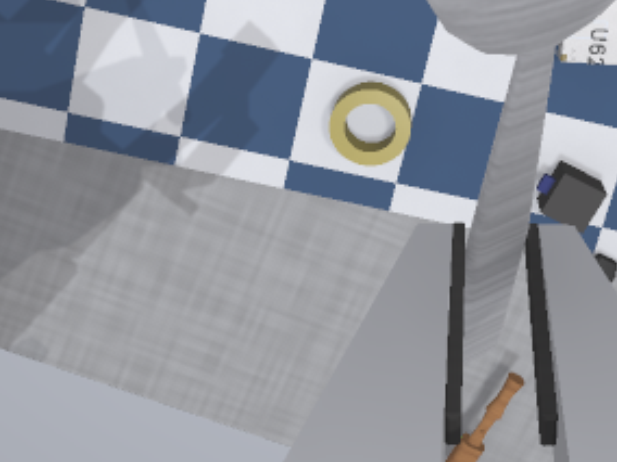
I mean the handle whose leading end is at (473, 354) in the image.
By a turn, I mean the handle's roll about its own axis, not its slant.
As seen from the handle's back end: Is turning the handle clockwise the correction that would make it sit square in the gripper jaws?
Yes
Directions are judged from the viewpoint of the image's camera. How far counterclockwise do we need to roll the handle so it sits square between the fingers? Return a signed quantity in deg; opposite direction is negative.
-28
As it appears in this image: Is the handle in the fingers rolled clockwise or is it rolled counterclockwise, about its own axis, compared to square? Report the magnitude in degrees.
Counterclockwise, 28 degrees
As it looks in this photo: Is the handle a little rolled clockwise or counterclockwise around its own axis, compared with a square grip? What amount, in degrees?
Counterclockwise, 28 degrees
